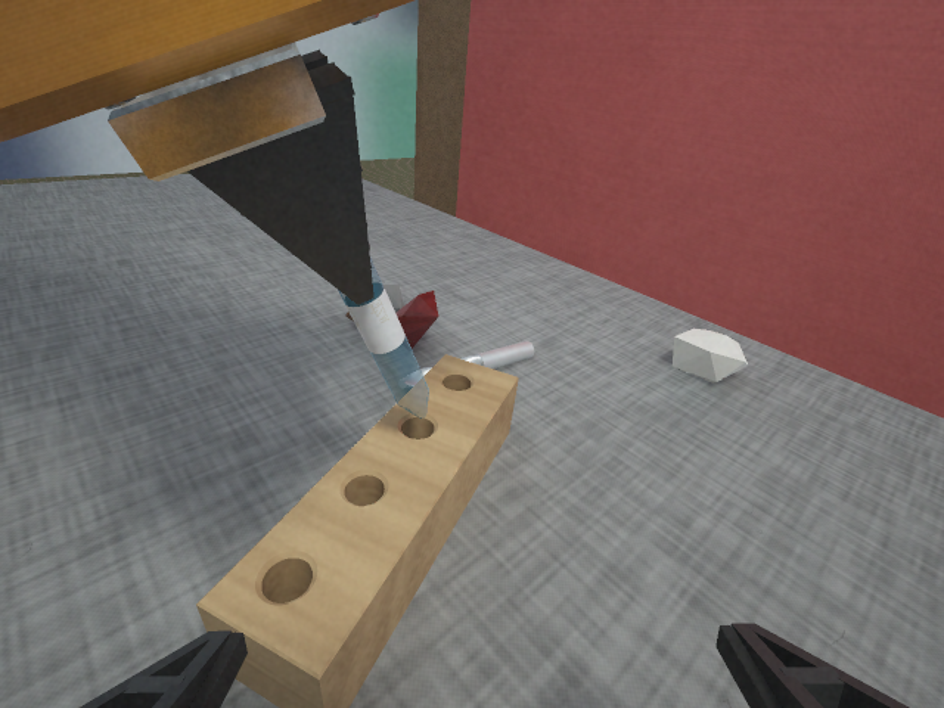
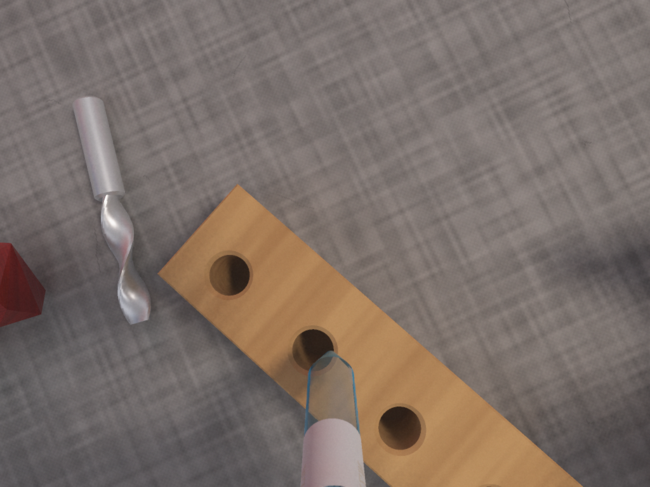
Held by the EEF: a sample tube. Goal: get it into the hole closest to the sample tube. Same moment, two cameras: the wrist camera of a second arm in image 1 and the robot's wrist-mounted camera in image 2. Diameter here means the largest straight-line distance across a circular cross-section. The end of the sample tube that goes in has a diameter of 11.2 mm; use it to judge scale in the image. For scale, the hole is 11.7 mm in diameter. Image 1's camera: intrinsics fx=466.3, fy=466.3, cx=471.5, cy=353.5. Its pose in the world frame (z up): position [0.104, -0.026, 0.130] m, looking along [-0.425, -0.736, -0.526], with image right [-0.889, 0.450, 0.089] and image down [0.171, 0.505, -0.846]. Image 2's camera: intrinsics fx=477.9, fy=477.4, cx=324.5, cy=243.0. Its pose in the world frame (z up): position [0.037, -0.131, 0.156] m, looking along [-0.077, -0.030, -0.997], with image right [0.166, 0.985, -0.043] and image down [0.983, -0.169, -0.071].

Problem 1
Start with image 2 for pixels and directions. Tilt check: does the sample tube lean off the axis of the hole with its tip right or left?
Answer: left
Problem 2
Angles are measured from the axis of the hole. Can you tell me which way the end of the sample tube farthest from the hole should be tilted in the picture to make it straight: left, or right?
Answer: Left
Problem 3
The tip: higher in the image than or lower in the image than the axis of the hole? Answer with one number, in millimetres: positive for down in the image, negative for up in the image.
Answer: -0.2
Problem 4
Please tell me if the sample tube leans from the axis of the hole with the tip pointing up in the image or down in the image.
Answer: up
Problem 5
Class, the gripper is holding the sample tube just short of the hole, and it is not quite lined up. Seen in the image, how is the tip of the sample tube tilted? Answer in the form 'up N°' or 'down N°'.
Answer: up 21°
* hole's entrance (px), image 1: [418, 425]
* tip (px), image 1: [422, 415]
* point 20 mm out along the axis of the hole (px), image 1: [419, 378]
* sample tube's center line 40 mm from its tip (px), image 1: [377, 321]
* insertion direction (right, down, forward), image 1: [-0.09, 0.85, 0.53]
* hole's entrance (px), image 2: [312, 350]
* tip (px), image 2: [330, 355]
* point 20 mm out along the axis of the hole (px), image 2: [306, 363]
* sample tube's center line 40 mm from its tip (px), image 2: [332, 470]
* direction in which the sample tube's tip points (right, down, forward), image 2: [0.00, -0.29, 0.96]
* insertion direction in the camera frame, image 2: [0.04, 0.07, 1.00]
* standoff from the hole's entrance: 8.8 mm
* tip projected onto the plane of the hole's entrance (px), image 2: [331, 350]
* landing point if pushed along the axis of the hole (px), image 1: [421, 435]
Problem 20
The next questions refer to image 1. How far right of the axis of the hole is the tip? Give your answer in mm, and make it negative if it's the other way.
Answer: 1.4
